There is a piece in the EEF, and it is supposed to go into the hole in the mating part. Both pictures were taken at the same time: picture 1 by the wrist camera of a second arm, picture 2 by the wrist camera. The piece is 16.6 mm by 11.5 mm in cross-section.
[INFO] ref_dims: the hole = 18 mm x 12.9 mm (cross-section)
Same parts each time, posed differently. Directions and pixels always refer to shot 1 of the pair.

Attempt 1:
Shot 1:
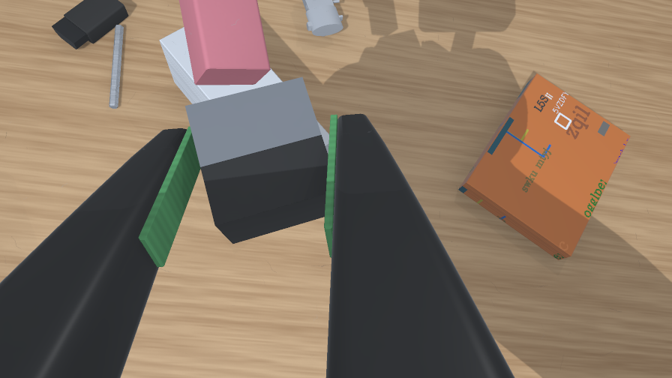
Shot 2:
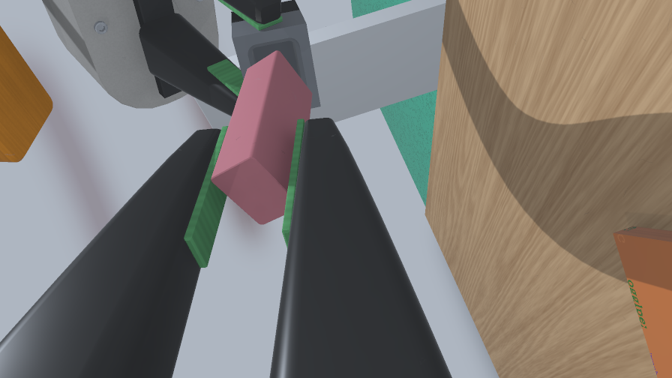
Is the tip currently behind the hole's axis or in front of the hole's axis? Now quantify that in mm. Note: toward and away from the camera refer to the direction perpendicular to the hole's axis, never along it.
0 mm

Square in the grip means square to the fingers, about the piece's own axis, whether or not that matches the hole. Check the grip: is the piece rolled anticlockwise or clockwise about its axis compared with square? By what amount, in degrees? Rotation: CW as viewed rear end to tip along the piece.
Anticlockwise, 26°
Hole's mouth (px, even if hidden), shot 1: (251, 113)

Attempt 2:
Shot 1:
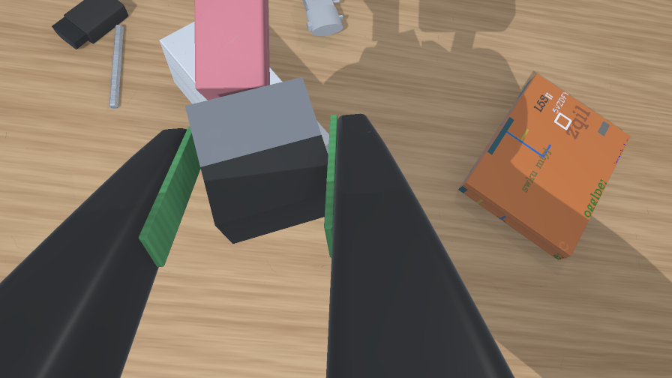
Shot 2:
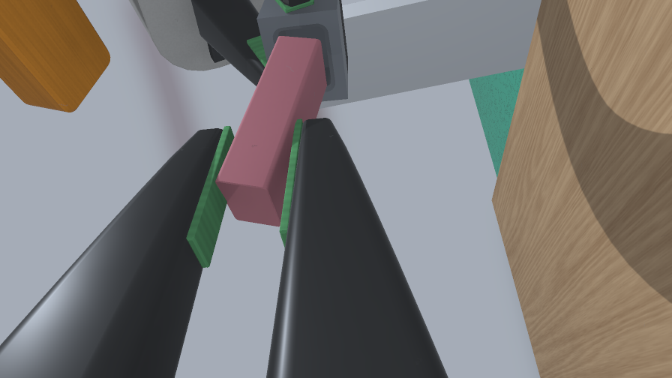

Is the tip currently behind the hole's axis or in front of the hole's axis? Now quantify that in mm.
Behind, 1 mm

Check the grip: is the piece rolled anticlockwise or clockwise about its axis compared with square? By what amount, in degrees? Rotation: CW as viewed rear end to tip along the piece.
Clockwise, 3°
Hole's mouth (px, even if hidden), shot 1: (251, 113)
